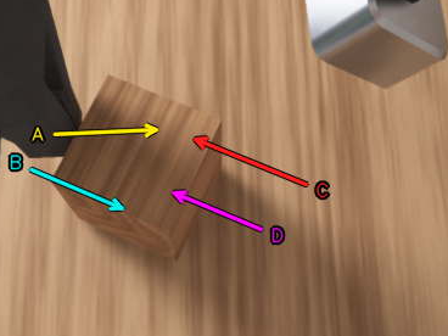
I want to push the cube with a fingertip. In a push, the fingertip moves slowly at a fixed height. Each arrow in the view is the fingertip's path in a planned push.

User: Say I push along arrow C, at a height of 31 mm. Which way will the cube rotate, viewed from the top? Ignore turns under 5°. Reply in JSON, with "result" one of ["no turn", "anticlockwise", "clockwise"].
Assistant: {"result": "anticlockwise"}

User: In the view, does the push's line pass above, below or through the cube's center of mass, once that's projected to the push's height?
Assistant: Above it

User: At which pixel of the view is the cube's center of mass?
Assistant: (144, 173)

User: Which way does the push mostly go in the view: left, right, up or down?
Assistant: left

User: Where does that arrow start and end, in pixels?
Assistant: From (306, 184) to (195, 139)
